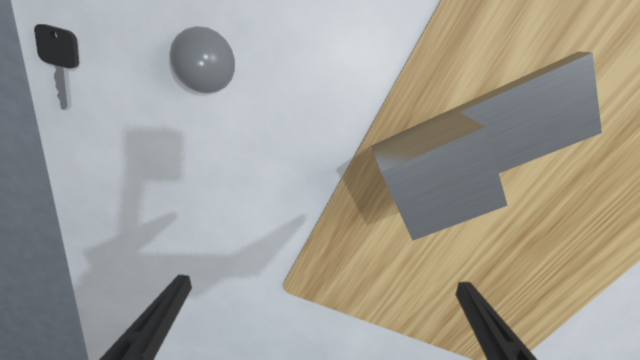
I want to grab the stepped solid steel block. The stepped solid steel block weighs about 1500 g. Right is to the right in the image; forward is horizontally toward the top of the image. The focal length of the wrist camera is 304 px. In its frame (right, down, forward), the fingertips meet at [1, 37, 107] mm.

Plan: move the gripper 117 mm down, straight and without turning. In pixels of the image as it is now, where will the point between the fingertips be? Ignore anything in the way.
[325, 159]

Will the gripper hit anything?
Yes.
